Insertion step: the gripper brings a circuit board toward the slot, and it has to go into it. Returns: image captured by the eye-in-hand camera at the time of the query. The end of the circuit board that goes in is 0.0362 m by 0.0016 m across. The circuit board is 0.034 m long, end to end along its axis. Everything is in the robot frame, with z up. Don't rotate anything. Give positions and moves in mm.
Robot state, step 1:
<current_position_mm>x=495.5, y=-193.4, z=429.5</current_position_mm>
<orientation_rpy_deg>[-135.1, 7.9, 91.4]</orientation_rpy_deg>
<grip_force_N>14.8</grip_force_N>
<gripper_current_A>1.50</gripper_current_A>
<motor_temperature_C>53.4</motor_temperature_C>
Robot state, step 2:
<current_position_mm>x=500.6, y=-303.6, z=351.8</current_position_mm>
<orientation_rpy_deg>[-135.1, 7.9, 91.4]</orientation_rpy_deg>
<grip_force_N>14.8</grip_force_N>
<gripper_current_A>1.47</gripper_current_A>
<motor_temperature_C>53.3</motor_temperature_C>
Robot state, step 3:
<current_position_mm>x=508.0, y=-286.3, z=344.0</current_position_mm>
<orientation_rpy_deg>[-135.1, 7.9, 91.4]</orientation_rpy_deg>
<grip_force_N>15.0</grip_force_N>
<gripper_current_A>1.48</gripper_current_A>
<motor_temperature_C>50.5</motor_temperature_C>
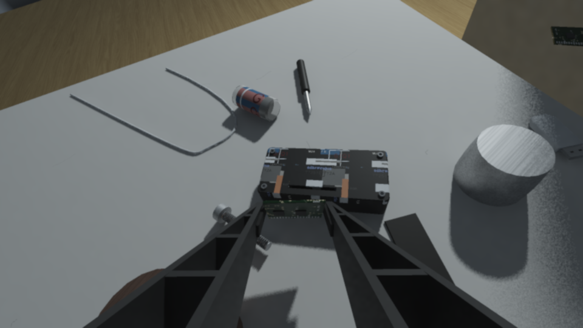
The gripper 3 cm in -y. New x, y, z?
x=508.0, y=-316.3, z=344.0
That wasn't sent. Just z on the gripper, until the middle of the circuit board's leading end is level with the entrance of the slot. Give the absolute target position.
x=508.0, y=-286.3, z=335.6
